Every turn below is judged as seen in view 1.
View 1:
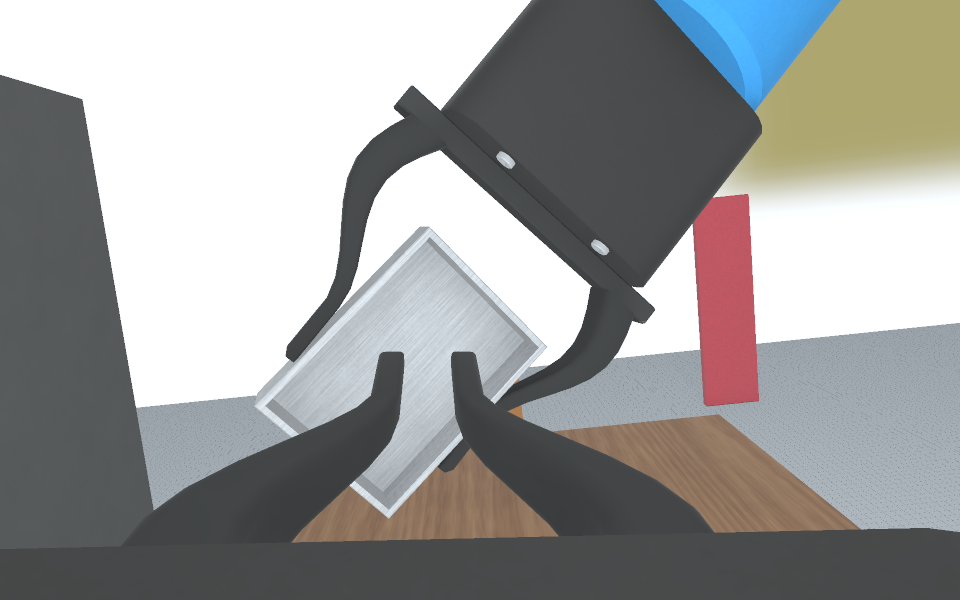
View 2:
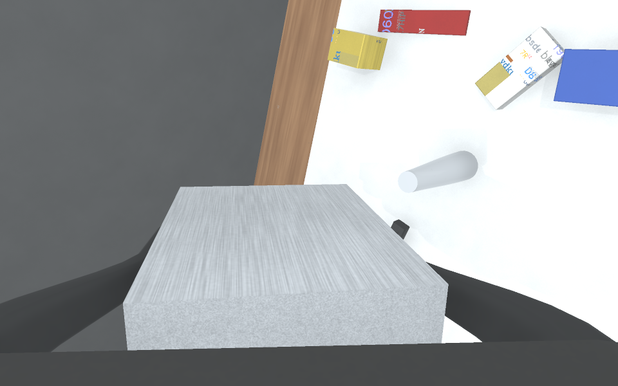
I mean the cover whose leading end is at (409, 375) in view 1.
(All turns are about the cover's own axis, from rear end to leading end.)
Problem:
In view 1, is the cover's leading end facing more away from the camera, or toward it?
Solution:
Toward
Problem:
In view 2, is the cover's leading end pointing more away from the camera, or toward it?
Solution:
Away
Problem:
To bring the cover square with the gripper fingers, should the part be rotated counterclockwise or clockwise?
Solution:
Counterclockwise
